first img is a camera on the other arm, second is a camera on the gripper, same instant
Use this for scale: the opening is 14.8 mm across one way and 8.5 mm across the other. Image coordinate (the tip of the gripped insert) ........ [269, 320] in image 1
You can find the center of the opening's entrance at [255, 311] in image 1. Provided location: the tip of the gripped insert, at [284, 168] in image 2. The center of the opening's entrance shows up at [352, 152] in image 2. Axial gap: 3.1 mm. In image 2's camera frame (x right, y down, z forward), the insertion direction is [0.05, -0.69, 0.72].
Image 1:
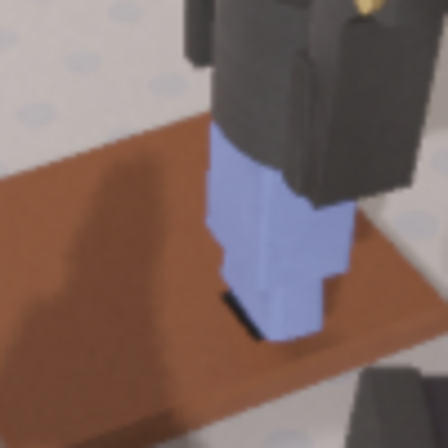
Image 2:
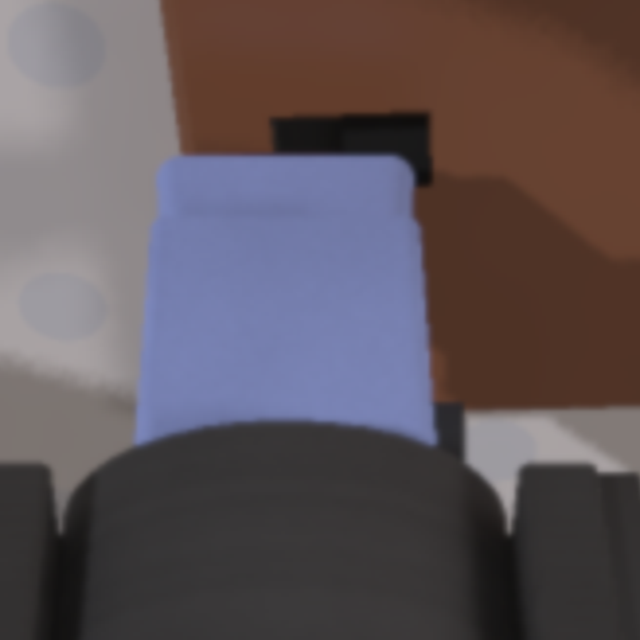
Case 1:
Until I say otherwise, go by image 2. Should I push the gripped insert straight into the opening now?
Not yet. Swing the gripped insert's rear end 3 degrees left and 2 degrees towards the camera, pivoting on its tip. Turn it 5 degrees counterclockwise, as seen from its rear end. Move the gripped insert 6.1 mm right. Then guide it straight in.
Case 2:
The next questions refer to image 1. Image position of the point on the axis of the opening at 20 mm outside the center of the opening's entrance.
[259, 232]
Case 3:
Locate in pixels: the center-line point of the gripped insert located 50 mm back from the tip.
[289, 91]
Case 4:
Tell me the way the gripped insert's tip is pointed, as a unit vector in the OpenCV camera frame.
[0.03, 0.74, 0.67]
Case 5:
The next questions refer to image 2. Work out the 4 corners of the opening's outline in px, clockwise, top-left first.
[269, 117], [430, 110], [433, 186], [276, 191]
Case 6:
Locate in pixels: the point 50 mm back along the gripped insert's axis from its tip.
[284, 584]
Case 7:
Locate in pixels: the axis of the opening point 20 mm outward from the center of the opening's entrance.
[346, 286]
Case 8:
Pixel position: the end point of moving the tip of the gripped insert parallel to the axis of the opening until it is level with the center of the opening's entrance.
[286, 149]
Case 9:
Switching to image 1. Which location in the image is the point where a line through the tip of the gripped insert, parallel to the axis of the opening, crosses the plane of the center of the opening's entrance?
[268, 332]
